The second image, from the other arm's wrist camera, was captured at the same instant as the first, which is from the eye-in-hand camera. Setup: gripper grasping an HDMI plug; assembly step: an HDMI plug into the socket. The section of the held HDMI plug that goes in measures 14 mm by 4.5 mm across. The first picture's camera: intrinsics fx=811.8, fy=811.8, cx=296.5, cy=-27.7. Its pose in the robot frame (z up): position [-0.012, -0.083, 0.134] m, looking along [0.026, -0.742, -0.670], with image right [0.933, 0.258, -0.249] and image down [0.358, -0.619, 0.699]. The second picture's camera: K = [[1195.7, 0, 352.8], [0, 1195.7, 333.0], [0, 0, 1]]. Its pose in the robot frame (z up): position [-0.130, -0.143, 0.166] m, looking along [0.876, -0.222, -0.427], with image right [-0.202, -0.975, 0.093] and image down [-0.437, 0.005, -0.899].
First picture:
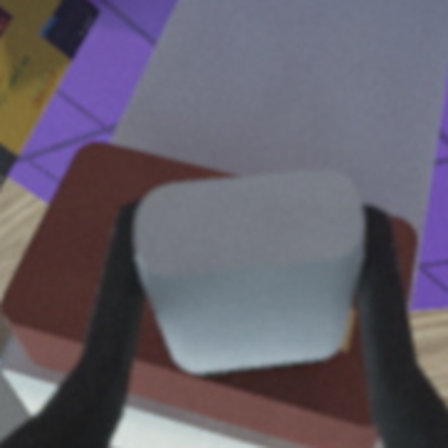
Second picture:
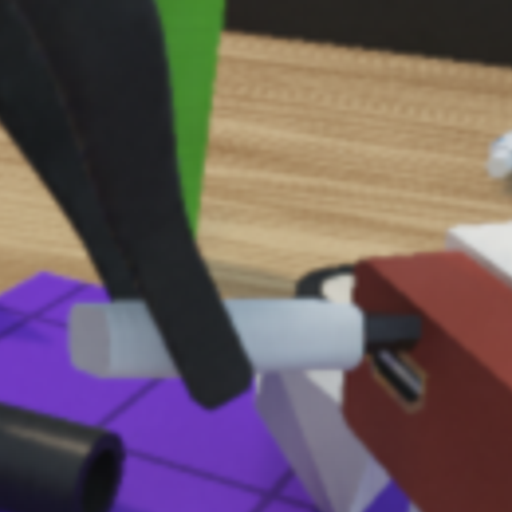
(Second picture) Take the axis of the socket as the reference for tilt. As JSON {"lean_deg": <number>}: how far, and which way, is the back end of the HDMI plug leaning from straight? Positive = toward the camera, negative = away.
{"lean_deg": 3}
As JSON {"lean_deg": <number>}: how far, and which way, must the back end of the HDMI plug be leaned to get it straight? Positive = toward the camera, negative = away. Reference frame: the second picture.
{"lean_deg": -3}
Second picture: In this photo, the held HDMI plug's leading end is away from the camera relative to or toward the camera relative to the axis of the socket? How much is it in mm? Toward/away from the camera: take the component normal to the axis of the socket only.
Toward, 4.6 mm
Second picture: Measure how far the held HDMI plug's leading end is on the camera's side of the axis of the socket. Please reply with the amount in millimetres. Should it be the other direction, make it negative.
4.6
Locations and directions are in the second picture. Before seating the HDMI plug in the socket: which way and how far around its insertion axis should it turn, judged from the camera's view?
clockwise 21°
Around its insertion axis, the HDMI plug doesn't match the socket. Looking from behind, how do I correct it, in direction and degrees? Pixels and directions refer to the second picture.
Clockwise by 21°
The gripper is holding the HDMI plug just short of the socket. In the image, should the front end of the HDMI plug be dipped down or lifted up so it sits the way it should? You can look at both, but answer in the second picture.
up
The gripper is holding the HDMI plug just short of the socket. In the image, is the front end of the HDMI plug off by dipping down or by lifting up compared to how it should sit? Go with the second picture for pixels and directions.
down
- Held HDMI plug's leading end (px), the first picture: [259, 349]
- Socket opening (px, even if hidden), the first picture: [286, 302]
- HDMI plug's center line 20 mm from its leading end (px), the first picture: [255, 296]
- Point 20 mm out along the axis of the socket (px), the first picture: [292, 228]
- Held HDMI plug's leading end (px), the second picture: [394, 330]
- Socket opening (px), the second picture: [393, 370]
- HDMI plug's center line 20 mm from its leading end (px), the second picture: [247, 335]
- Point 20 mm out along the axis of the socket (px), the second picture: [250, 389]
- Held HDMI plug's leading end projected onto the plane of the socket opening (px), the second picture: [404, 329]
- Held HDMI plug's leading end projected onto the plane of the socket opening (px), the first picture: [259, 353]
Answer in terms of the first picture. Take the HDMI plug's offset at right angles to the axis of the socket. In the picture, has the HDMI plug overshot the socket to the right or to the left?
It has overshot to the left.
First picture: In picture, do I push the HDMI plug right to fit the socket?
Yes
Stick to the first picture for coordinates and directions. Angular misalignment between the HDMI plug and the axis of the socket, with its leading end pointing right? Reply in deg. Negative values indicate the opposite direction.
1
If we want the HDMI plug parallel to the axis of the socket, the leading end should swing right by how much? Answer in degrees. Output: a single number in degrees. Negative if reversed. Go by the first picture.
-1
